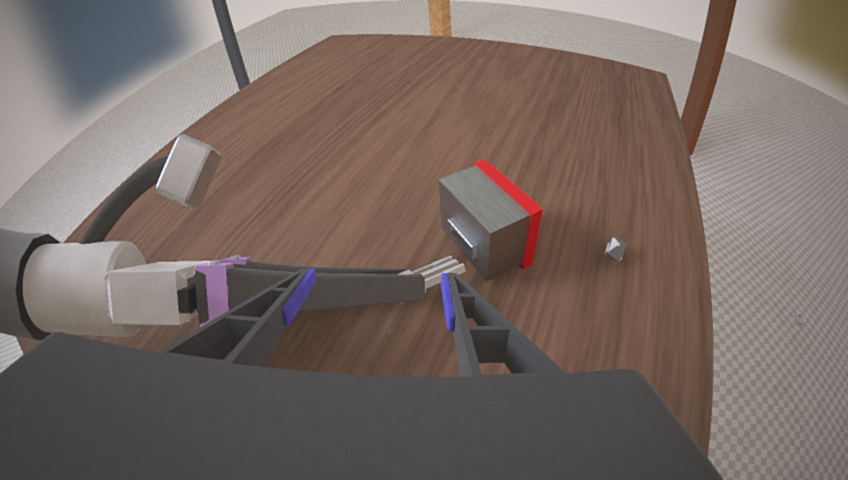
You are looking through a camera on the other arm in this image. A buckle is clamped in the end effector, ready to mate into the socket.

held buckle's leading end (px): (457, 263)
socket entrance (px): (459, 239)
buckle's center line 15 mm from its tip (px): (436, 272)
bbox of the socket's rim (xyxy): [450, 226, 469, 252]
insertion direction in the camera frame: [0.88, -0.39, 0.27]
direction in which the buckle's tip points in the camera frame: [0.90, -0.36, 0.24]
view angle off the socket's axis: 69°

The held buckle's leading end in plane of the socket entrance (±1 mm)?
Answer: no
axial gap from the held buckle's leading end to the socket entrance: 12 mm
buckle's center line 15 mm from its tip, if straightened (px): (437, 273)
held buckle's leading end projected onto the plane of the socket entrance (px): (474, 255)

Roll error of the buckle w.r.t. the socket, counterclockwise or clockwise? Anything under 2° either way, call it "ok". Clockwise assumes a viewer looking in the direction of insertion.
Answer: counterclockwise

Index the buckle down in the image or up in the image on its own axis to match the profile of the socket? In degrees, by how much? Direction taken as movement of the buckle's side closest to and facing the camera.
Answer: 29° down

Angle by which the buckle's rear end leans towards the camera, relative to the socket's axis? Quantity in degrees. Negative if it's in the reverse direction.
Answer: -2

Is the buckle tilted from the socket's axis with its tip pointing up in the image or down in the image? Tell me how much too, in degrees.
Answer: 2° down

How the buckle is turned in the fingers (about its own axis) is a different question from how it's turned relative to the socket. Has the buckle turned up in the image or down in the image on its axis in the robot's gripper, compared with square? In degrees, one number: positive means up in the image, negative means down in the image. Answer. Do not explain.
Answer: -13

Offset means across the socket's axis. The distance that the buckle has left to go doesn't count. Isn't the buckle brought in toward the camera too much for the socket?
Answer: Yes

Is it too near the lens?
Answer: Yes
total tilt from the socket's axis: 3°
